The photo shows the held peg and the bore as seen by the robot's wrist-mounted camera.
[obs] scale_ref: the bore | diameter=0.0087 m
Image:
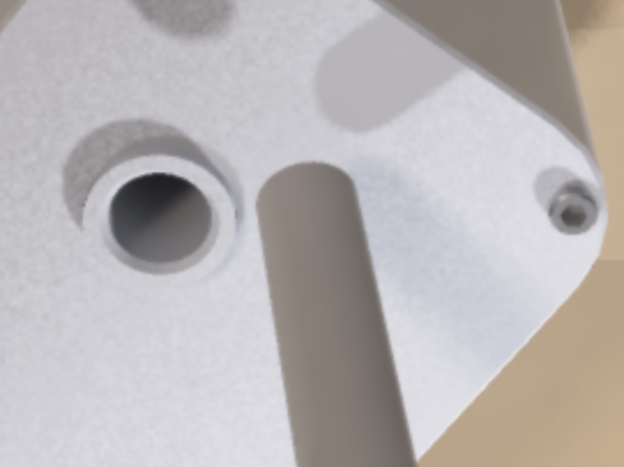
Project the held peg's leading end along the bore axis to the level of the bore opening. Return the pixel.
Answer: (307, 155)

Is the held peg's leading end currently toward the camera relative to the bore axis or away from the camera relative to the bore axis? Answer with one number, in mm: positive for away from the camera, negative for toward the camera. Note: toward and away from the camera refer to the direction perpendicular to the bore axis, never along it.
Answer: -7

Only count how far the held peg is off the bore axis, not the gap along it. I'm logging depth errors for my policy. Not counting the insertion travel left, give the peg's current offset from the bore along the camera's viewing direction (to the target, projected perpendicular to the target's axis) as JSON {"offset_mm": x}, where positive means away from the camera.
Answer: {"offset_mm": -7}

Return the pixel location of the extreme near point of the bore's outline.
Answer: (161, 177)

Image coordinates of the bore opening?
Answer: (159, 222)

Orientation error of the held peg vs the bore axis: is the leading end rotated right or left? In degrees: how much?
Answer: 8.0 degrees left

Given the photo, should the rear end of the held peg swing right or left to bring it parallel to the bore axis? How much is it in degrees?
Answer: 8.0 degrees left

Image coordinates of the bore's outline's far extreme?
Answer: (156, 267)

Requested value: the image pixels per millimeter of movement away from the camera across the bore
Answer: 10.5

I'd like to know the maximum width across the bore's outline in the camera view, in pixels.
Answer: 104

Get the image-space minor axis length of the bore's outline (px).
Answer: 90

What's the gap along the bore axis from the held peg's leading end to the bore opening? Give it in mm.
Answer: 7 mm

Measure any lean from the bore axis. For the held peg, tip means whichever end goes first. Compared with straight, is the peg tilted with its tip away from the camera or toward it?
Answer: It's tilted with its tip toward the camera.

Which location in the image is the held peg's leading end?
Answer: (306, 202)

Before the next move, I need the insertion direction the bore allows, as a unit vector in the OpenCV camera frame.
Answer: [0.00, -0.31, 0.95]

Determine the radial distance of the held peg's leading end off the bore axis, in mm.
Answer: 14
